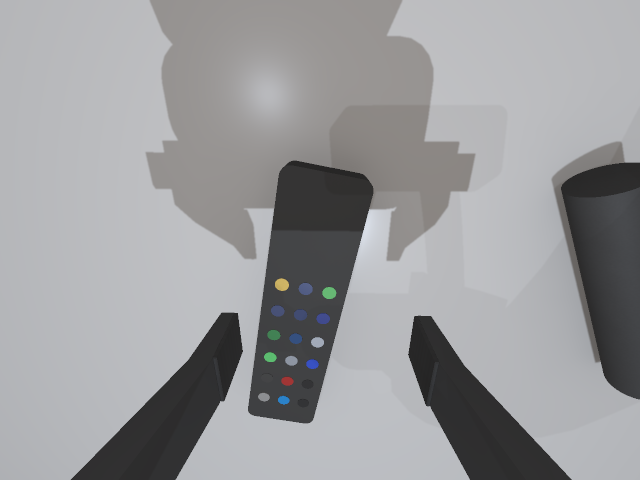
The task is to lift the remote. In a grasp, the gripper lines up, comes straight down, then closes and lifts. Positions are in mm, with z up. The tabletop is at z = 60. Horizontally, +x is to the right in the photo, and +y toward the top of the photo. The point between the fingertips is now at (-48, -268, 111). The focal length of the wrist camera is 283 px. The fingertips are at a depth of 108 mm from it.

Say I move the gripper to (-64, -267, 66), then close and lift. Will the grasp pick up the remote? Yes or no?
Yes

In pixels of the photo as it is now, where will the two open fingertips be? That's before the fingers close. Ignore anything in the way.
(235, 272) and (357, 274)

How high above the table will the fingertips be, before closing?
6 mm
